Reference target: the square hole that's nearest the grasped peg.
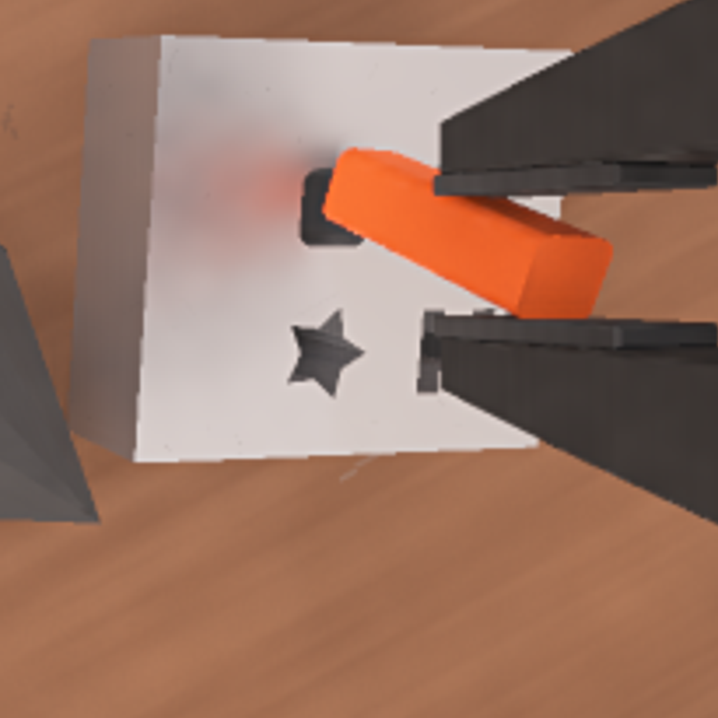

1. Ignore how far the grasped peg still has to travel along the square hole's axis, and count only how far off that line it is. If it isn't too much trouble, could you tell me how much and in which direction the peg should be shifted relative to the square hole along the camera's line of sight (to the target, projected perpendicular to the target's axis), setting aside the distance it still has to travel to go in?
2 mm toward the camera
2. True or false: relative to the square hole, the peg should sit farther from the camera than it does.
False
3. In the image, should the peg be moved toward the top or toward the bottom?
Bottom
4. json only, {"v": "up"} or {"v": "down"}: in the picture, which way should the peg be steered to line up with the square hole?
{"v": "down"}
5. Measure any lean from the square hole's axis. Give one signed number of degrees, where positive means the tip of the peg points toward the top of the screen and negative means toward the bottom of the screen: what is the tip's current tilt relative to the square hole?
13.2
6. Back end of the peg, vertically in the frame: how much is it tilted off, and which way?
13.2°, down
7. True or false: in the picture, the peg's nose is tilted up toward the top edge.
True
